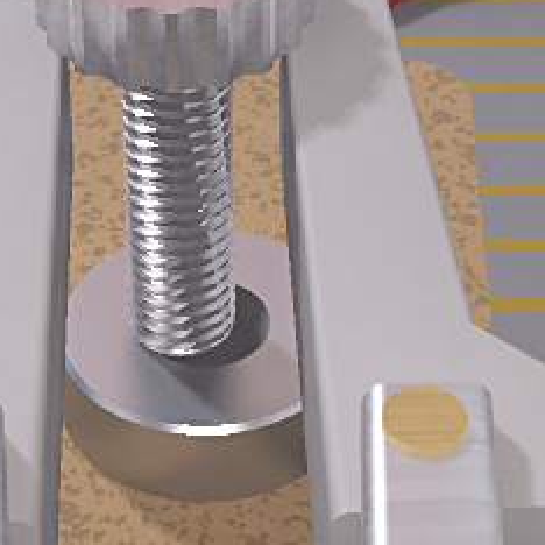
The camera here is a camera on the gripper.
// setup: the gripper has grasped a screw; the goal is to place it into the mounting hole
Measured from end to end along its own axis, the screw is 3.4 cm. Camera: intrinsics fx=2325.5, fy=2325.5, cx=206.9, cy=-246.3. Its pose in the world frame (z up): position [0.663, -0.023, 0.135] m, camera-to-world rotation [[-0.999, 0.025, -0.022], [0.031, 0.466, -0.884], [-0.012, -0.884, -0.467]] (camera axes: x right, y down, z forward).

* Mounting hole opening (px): (206, 322)
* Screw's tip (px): (182, 322)
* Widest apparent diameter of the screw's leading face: 103 px
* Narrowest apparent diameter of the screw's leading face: 70 px
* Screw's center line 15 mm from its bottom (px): (178, 159)
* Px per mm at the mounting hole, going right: 13.5
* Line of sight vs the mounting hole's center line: 48°
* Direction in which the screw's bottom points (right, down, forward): [0.01, 0.88, 0.47]
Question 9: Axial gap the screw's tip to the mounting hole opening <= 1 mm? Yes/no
Yes
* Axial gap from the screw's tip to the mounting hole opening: 0 mm
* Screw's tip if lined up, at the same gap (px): (206, 320)
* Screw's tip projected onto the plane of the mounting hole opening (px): (182, 323)
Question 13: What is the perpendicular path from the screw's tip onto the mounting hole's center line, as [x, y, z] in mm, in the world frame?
[-1.8, -0.1, 0.0]
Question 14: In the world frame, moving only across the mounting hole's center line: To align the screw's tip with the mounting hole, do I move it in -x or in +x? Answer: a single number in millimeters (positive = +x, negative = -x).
-2
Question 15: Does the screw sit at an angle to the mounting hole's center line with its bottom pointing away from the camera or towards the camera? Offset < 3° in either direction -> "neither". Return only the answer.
neither
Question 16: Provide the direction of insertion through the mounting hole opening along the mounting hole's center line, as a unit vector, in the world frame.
[0.00, 0.00, -1.00]
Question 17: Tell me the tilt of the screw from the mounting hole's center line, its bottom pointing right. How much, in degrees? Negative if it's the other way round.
0
